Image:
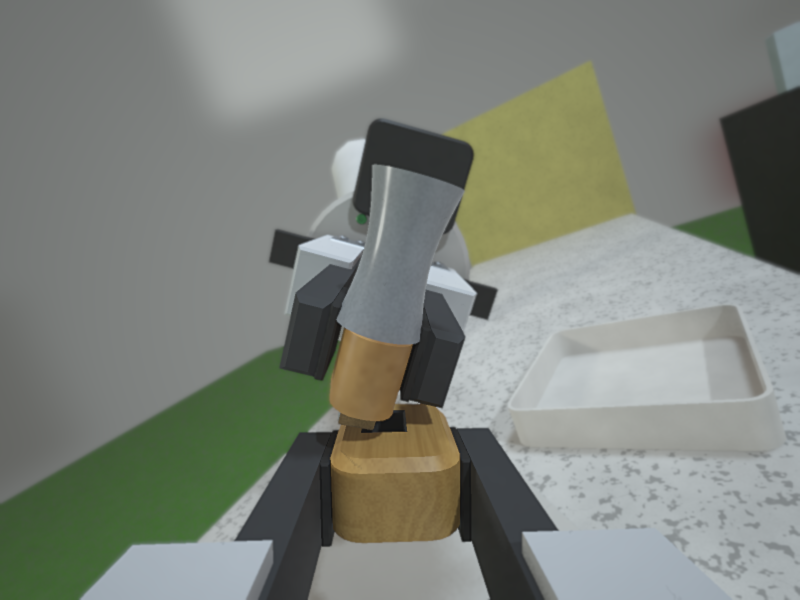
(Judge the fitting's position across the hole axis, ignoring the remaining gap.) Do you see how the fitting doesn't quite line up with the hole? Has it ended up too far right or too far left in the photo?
It's ended up too far left.

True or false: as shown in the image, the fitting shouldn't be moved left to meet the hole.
True

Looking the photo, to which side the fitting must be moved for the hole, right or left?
Right

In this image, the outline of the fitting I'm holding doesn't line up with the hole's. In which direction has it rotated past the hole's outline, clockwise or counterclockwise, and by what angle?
Counterclockwise, 7°.

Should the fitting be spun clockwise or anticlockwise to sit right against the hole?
clockwise

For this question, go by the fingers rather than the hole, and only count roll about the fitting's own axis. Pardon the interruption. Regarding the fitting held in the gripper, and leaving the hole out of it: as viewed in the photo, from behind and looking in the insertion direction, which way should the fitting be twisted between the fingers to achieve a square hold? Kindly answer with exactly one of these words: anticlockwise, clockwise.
clockwise

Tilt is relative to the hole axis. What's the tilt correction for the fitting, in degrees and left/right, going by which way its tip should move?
15° right

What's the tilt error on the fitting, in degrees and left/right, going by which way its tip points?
15° left

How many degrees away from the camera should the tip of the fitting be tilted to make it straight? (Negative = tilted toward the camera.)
-9°

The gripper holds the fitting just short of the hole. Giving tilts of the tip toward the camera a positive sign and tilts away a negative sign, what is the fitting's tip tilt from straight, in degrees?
-9°

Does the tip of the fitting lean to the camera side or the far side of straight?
It leans to the far side, by 9°.

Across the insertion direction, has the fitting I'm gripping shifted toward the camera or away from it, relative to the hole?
It has shifted toward the camera.

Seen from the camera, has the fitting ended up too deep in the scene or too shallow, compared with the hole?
Too shallow
